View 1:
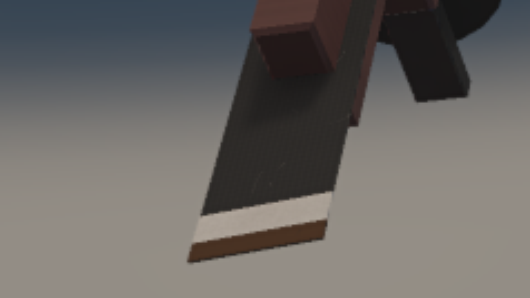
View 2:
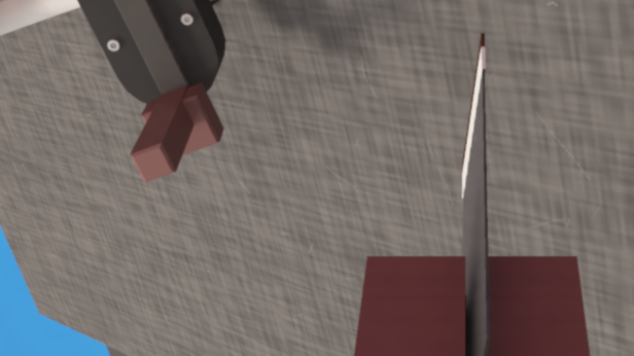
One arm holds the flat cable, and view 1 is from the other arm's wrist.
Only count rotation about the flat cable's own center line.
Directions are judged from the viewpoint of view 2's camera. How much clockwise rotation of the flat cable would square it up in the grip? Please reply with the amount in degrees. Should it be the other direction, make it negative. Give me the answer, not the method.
-7
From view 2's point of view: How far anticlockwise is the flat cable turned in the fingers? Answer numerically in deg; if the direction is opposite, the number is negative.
-7
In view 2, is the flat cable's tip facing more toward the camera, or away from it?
away
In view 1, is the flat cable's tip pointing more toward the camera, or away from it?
toward
